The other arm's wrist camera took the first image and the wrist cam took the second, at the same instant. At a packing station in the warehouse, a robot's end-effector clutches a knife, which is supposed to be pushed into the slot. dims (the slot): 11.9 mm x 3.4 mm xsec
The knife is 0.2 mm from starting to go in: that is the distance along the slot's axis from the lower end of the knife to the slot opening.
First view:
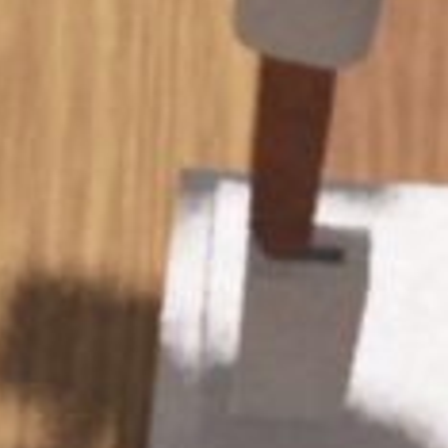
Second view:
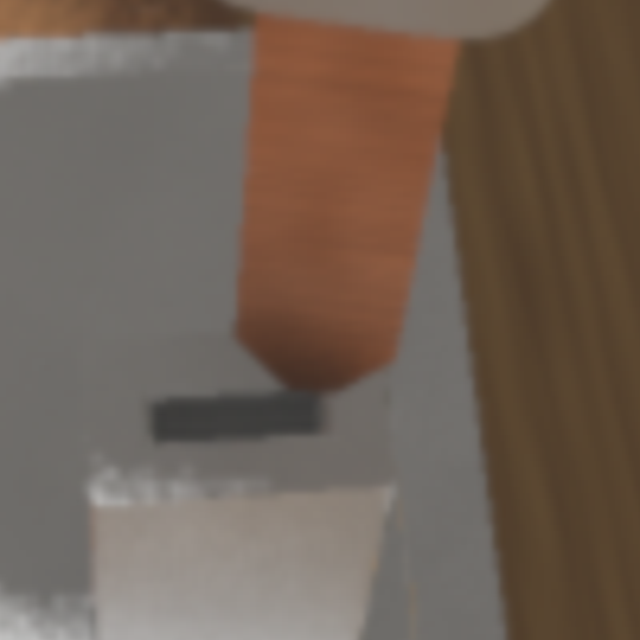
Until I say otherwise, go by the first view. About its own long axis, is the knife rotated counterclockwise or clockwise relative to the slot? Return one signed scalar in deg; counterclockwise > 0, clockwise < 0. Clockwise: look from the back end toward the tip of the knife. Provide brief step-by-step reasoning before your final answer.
Across its tip, its midline runs from [266, 254] to [287, 260]
Matched to the slot, that would run from [266, 256] to [287, 258]
So it's rolled about 12° clockwise
Final answer: -12
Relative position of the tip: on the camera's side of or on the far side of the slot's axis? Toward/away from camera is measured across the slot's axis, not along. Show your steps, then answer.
The first view: tip at [276, 257], slot at [308, 251]
The second view: tip at [310, 384], slot at [237, 412]
Let g be the gap along the axis, d the offset away from the first view's camera, and s the offset to the right in the first view
s ≈ -5.1 mm
In the first view it looks -1.7 mm out along the axis: 0.57 g + 0.82 d + 0.01 s = -1.7
In the second view it looks 2.4 mm out along the axis: 0.41 g - 0.91 d - 0.07 s = 2.4
Solving: g = 0.2 mm, d = -2.2 mm
Final answer: Camera's side
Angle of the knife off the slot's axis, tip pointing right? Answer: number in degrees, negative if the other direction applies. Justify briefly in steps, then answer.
Tip at [276, 257]
50 mm back along its center line: [300, 56]
If it were straight, that would be at [300, 56]
The difference has a component of 0.0 px left
At about 7.16 px/mm, that's 0.0 / 7.16 = 0.0 mm
Its back end leans asin(0.0 / 50) = 0° that way
Final answer: 0
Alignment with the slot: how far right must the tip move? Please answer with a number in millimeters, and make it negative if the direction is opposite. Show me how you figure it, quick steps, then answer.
Tip at [276, 257], slot at [308, 251]
Gap along the axis ≈ 0.2 mm
Pushed straight in, it lands at [276, 257]
Its miss has a component of 30.9 px left
Scale that way ≈ 6.04 px/mm
Offset = 30.9 / 6.04 = 5.1 mm
Final answer: +5.1
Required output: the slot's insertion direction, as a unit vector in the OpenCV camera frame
[0.03, 0.62, 0.78]
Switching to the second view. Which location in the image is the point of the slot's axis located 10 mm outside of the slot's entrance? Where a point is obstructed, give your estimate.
[242, 350]
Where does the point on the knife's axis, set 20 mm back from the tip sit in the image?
[328, 249]
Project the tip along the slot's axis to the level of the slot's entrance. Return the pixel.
[310, 385]
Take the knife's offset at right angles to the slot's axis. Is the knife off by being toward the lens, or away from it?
Away from the lens, 2.7 mm.
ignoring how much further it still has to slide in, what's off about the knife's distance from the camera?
it's too far
